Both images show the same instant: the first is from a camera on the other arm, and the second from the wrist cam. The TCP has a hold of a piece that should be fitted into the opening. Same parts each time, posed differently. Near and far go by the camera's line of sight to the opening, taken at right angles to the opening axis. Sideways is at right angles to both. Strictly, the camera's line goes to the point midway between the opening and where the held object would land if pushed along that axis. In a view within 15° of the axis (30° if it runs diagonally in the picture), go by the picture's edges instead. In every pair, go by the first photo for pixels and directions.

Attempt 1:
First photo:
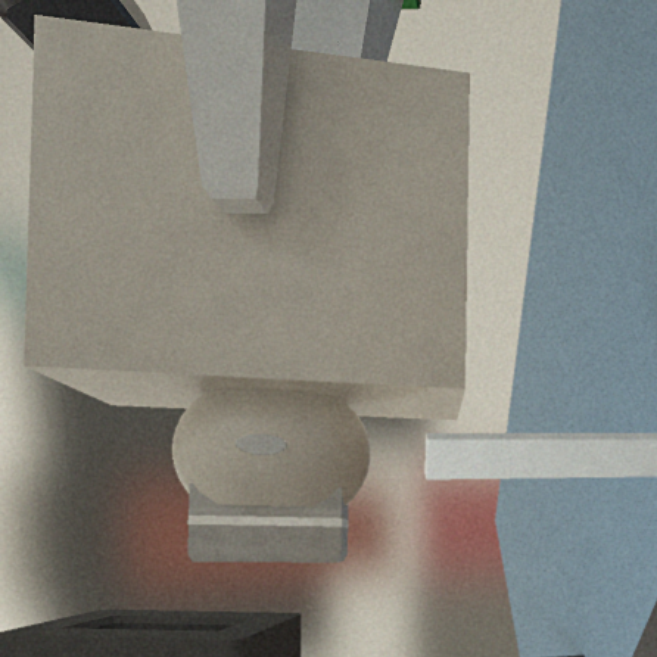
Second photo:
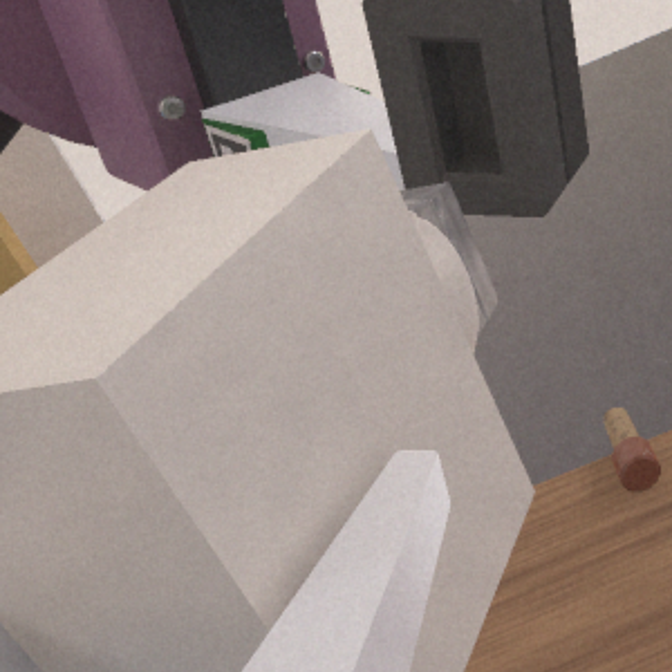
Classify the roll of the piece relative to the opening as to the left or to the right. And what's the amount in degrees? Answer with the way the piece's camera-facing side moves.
right, 11 degrees

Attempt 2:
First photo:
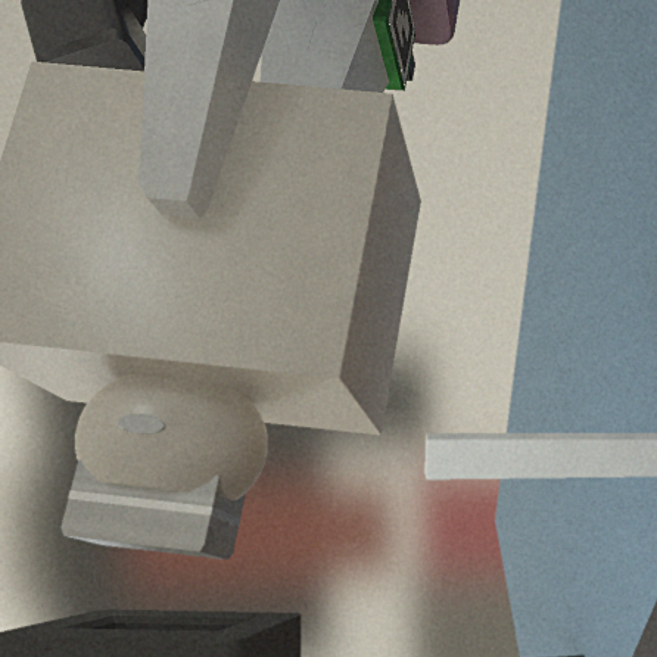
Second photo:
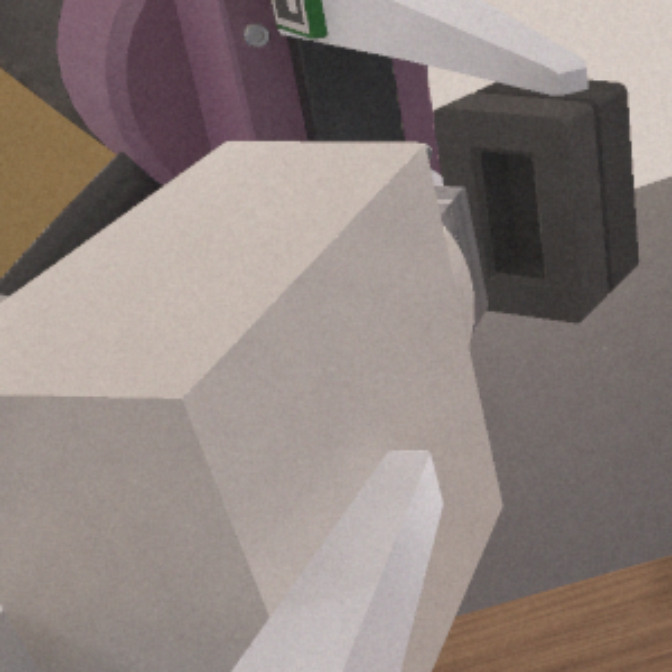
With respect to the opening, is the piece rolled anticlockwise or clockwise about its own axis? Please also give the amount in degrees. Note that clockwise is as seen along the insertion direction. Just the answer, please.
0 degrees
